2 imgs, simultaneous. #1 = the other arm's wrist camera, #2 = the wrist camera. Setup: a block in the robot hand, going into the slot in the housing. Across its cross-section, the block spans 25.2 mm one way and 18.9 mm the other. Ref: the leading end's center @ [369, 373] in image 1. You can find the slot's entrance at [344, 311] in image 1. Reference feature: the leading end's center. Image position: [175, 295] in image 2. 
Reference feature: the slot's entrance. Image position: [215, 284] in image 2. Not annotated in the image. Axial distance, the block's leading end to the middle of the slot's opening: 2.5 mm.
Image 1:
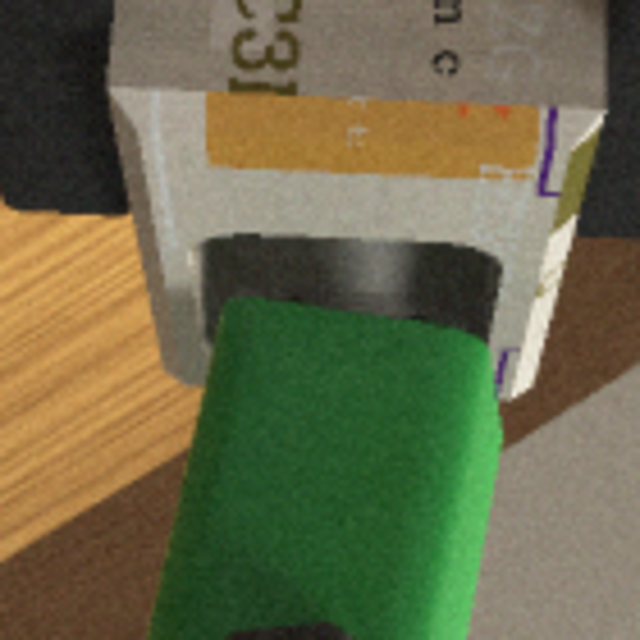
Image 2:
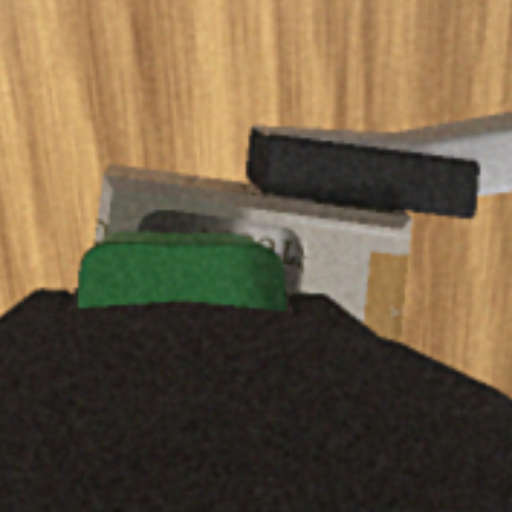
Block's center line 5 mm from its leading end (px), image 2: [176, 298]
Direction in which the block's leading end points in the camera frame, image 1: [0.17, -0.86, 0.49]
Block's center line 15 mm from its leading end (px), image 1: [329, 569]
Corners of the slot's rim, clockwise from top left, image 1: [185, 230], [507, 244], [480, 380], [206, 368]
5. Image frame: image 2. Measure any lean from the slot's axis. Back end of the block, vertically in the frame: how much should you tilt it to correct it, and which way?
9°, down
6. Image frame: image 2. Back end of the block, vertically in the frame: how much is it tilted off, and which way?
9°, up
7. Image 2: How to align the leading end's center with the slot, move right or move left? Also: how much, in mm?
Right, 6.3 mm
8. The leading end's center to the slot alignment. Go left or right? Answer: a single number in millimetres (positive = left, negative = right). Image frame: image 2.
-6.3
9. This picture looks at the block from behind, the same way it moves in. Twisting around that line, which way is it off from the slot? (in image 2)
Counterclockwise.
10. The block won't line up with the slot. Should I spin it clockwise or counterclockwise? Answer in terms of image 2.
Spin it 7° clockwise.
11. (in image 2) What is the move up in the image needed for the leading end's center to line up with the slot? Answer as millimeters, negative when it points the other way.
1.1
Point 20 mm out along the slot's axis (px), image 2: [220, 320]
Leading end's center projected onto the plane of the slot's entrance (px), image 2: [175, 291]
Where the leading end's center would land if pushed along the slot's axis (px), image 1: [370, 342]
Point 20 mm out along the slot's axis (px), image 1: [333, 587]
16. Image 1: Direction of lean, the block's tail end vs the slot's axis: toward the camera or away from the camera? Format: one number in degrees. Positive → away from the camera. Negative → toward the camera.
0
